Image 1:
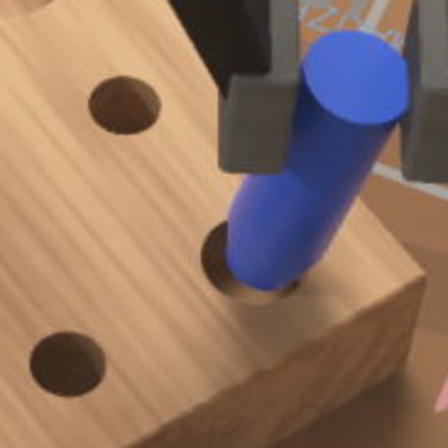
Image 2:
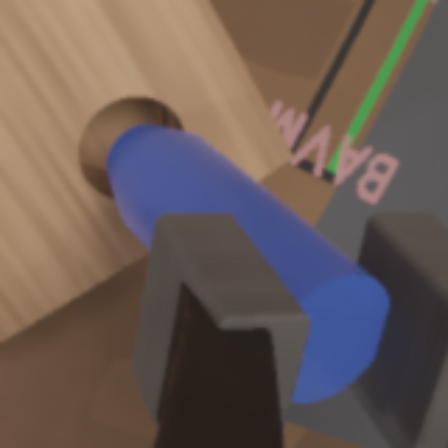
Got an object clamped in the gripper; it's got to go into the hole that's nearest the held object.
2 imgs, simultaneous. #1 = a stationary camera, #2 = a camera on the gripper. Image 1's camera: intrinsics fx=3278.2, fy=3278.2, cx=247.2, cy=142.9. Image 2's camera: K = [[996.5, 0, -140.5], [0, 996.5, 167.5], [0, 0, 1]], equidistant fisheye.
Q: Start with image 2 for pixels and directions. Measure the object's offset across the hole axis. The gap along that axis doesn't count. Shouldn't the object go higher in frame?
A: Yes

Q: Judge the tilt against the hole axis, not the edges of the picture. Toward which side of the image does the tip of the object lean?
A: Left

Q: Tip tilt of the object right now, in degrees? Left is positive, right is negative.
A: +11°

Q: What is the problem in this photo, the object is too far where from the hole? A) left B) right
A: B

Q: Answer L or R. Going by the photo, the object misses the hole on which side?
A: R
